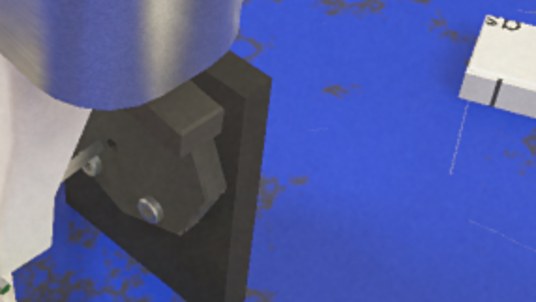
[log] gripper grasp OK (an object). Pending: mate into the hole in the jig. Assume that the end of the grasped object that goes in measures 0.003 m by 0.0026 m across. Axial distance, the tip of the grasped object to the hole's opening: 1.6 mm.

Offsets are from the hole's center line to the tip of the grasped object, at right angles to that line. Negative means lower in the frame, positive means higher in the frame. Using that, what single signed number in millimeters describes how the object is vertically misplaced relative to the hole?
+1.6 mm
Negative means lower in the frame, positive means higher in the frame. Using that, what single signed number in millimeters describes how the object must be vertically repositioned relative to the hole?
-1.6 mm
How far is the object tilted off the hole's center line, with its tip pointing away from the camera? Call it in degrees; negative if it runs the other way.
-4
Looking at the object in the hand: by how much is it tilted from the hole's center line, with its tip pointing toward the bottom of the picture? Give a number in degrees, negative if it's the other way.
-2
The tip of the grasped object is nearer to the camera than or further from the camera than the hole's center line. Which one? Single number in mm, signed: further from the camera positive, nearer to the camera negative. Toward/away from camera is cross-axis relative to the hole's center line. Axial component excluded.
1.2
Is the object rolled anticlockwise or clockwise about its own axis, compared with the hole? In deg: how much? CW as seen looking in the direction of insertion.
Unclear from this view: somewhere between 22 degrees clockwise and 43 degrees anticlockwise. I'd look again from closer, or from another side.
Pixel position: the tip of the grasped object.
(101, 144)
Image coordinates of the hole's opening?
(112, 145)
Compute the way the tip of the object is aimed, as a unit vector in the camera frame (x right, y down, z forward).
[0.75, -0.58, 0.33]
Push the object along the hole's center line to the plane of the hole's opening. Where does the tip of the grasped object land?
(106, 140)
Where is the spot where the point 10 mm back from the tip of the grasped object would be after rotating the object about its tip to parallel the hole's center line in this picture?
(68, 167)
